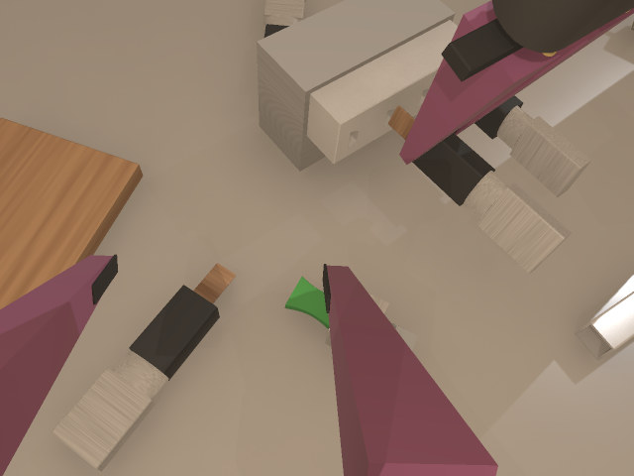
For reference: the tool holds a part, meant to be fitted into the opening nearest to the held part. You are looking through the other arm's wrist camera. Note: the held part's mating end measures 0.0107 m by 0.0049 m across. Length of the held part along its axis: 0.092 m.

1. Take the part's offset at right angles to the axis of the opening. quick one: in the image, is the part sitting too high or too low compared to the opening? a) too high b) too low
a
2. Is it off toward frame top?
Yes
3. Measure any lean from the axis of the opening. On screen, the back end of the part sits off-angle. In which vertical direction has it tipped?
Up
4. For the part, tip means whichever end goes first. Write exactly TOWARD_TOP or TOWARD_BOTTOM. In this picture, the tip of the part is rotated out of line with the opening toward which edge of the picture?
TOWARD_BOTTOM
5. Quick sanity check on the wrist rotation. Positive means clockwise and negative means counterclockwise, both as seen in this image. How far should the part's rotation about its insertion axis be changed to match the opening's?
-23.6°
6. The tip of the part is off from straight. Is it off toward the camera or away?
toward
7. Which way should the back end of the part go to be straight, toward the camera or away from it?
Toward the camera, by 1.6°.
